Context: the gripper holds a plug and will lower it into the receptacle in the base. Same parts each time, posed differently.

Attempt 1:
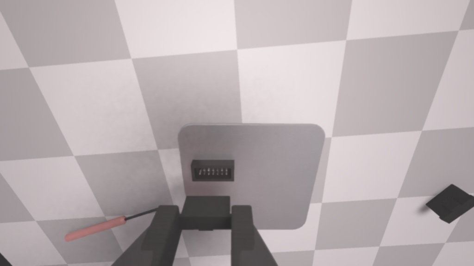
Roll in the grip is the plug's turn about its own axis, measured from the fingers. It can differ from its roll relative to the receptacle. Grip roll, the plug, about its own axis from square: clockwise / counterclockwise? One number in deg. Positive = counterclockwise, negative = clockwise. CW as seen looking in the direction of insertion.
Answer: 0.0

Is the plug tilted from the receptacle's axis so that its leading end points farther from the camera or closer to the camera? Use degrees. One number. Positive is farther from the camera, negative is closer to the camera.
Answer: 0.0

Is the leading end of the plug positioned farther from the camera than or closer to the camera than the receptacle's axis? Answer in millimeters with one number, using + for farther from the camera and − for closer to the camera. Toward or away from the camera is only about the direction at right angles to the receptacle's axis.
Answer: 0.0
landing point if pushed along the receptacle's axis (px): (212, 173)

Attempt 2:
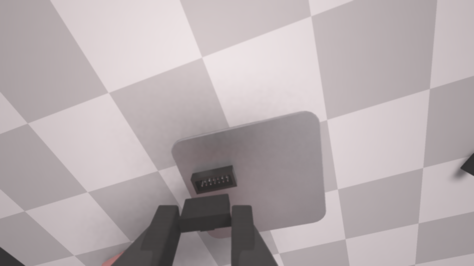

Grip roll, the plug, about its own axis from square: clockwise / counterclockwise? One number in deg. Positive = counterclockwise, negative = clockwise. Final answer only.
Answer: 8.0

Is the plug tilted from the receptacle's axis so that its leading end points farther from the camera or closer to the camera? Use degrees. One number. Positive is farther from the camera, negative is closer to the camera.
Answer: 2.6

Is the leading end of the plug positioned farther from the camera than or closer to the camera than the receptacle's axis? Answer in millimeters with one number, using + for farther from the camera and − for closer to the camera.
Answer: -4.7
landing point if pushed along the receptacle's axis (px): (211, 177)

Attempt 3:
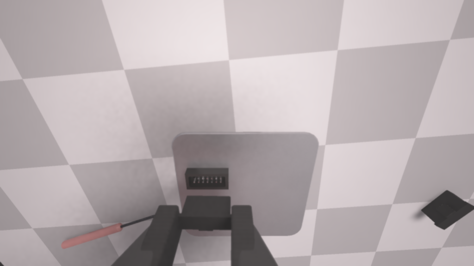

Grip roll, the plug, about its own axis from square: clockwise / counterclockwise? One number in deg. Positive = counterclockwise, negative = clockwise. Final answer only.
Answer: 0.0

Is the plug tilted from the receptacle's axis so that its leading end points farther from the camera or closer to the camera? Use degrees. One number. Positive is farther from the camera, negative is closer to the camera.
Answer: -0.3

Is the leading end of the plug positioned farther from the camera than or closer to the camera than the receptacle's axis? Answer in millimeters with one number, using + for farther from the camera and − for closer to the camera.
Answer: -6.1
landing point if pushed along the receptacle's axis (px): (212, 175)

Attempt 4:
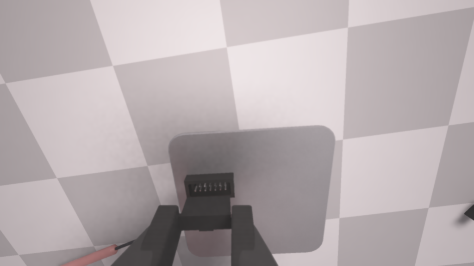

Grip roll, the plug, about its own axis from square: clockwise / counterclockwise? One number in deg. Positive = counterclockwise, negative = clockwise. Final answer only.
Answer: 2.9

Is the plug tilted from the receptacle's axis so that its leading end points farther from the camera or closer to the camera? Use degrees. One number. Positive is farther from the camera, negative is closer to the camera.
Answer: 0.0

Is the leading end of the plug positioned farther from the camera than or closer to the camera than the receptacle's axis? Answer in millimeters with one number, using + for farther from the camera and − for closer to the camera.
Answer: 3.2
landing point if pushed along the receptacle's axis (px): (210, 194)
